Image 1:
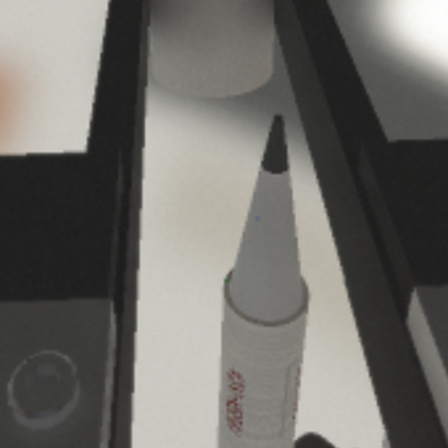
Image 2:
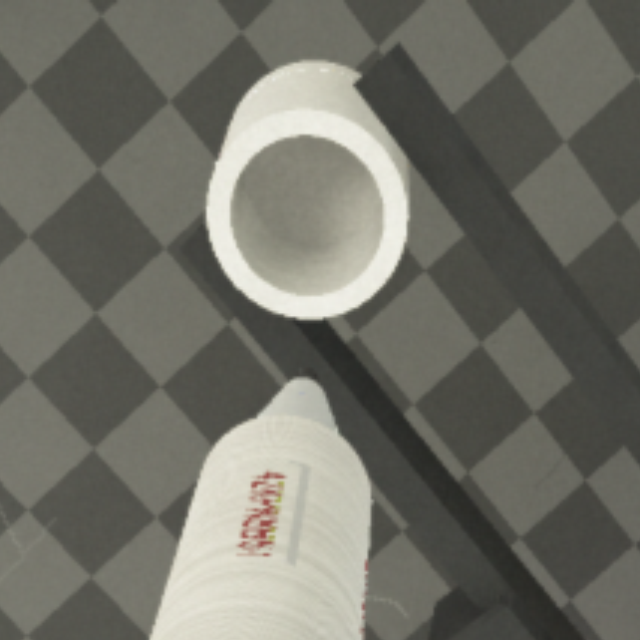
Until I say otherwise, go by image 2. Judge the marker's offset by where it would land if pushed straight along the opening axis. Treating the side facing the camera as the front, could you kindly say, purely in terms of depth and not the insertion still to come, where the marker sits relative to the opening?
Behind it
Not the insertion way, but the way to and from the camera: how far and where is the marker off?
18.0 mm too far from the camera
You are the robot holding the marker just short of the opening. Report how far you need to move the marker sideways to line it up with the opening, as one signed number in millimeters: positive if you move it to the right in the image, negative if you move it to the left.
-3.0 mm
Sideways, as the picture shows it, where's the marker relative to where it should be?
Too far right
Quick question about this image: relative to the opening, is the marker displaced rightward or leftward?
It's displaced rightward.
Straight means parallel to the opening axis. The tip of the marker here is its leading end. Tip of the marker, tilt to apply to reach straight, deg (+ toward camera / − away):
3.1°
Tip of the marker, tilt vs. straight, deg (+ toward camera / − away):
-3.1°
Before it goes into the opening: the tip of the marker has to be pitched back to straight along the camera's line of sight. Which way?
Toward the lens
